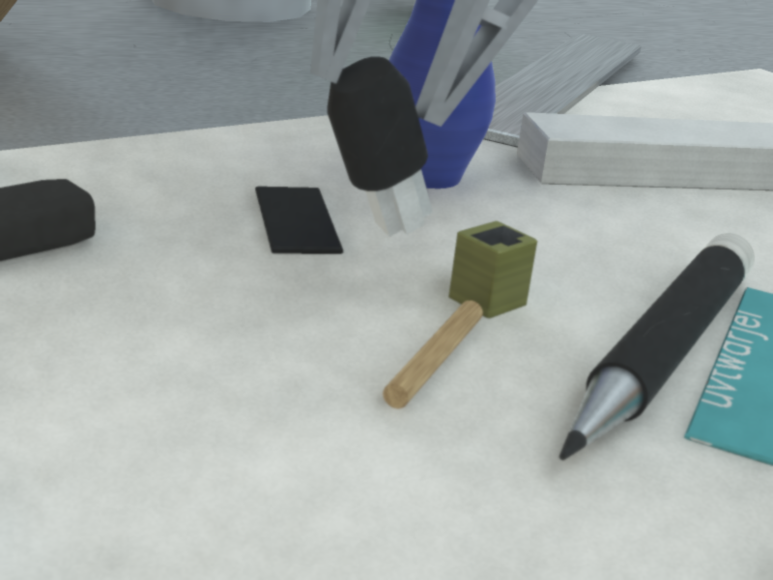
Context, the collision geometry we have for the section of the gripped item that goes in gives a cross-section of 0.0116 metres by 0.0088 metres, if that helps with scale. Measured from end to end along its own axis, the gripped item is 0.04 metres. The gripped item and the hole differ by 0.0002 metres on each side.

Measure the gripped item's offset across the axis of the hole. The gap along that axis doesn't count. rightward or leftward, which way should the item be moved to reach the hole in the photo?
rightward
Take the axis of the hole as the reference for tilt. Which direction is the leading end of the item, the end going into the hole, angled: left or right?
right
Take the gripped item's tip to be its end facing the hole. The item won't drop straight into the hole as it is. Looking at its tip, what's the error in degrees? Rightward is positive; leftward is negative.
+17°
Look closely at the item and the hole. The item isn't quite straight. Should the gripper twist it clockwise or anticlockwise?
anticlockwise
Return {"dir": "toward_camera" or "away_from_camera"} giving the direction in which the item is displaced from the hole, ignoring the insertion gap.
{"dir": "toward_camera"}
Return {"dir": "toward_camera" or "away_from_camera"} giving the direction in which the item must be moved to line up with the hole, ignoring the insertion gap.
{"dir": "away_from_camera"}
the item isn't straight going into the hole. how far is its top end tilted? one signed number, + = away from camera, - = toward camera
-21°
